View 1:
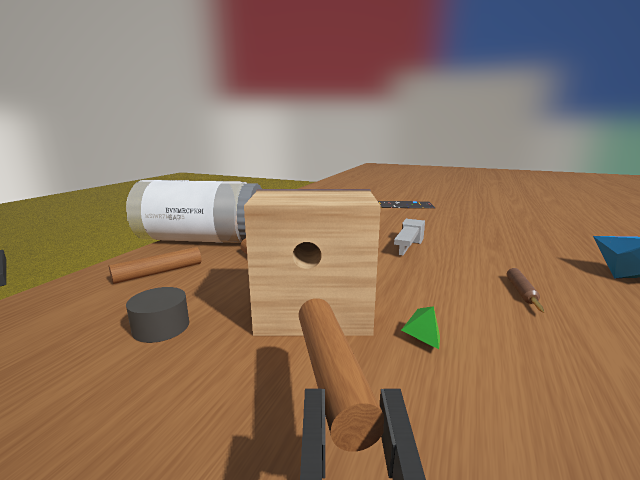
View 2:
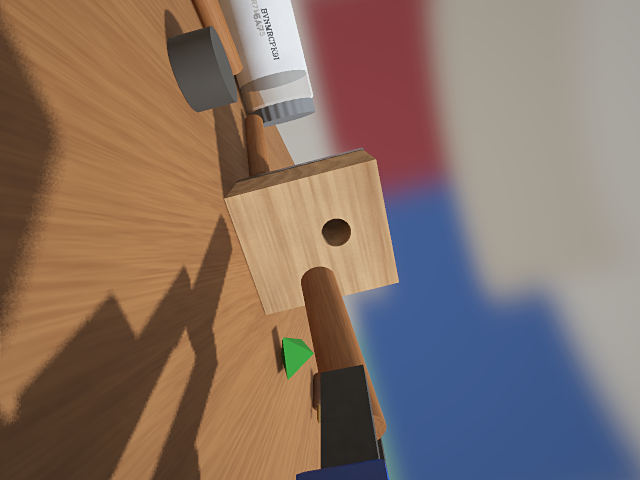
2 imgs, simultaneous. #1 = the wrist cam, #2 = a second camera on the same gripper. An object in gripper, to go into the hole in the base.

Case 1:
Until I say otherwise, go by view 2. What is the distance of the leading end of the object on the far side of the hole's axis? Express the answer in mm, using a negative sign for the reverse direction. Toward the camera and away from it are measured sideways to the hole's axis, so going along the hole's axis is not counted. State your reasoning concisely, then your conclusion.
View 2: tip at (318, 281), hole at (336, 232)
View 1: tip at (315, 314), hole at (307, 255)
Let g be the gap along the axis, d the offset away from view 2's camera, and s the offset to the right in view 2
s ≈ -12.8 mm
In view 2 it looks 18.2 mm out along the axis: 0.35 g + 0.93 d + 0.09 s = 18.2
In view 1 it looks 6.2 mm across the axis (right is positive): 1.0 d - 0.03 s = 6.2
Solving: g = 39.8 mm, d = 5.8 mm
=> 5.8
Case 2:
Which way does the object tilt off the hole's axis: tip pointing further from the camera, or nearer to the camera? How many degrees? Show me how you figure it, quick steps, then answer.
If it were straight, the object would be seen about 28° from end-on
It's seen about 38° from end-on
Its tail end leans 38 - 28 = 10° further from the camera, so its tip points nearer to the camera
=> 10° nearer
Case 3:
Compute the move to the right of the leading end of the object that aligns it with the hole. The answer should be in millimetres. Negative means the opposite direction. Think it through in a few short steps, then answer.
Tip at (318, 281), hole at (336, 232)
Gap along the axis ≈ 39.5 mm
Pushed straight in, it lands at (314, 246)
Its miss has a component of 23.8 px to the left
Scale that way ≈ 1.86 px/mm
Offset = 23.8 / 1.86 = 12.8 mm
=> 12.8
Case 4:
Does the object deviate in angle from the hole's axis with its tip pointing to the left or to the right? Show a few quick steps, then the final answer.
Tip at (318, 281)
30 mm back along its center line: (331, 330)
If it were straight, that would be at (322, 320)
The difference has a component of 7.0 px to the right
At about 2.77 px/mm, that's 7.0 / 2.77 = 2.5 mm
Its tail end leans asin(2.5 / 30) = 5° that way, so its tip points to the left
=> Left
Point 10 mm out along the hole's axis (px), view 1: (306, 262)
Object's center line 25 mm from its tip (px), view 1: (326, 342)
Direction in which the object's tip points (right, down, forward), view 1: [-0.18, -0.25, 0.95]
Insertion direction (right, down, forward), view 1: [0.00, -0.32, 0.95]
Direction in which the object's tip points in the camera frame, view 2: [-0.17, -0.50, 0.85]
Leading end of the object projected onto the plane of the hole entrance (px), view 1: (316, 277)
